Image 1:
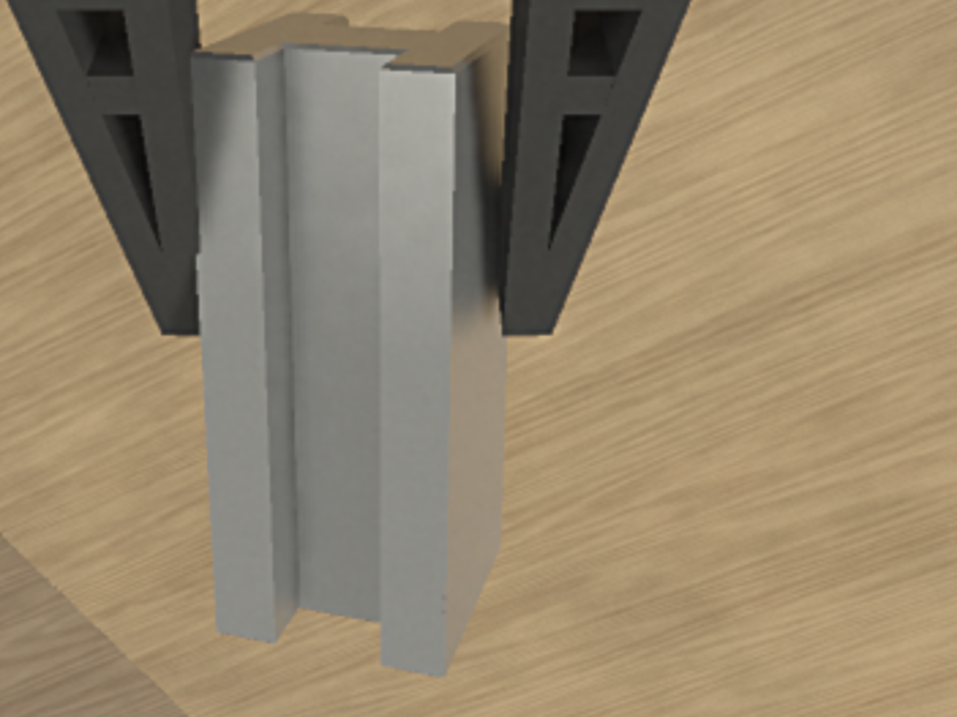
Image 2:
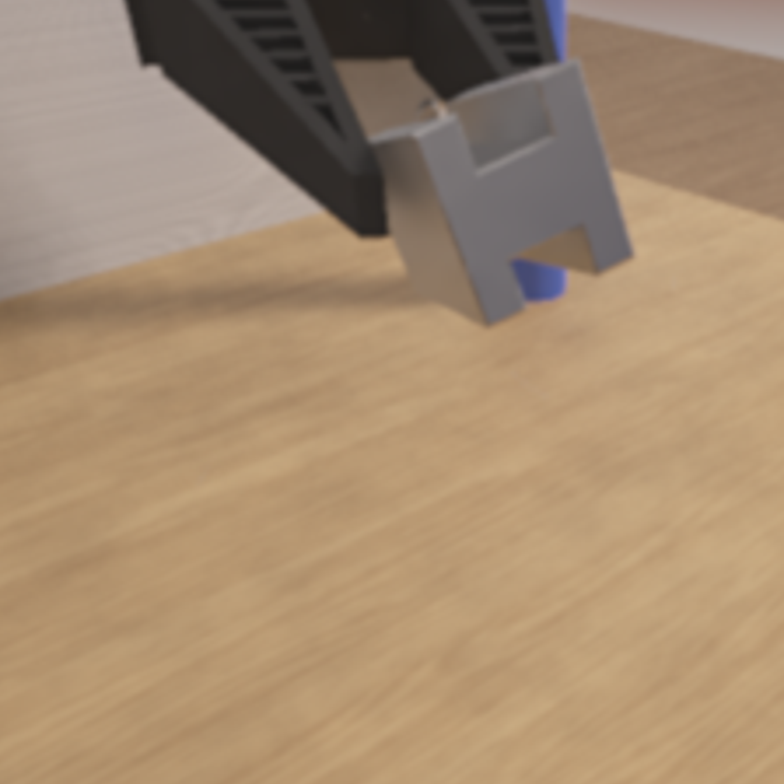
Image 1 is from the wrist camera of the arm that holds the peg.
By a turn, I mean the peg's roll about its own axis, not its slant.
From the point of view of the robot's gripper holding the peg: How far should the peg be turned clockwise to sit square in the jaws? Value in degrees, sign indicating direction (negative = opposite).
-18
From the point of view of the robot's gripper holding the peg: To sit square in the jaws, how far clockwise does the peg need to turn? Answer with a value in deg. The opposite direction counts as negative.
-18
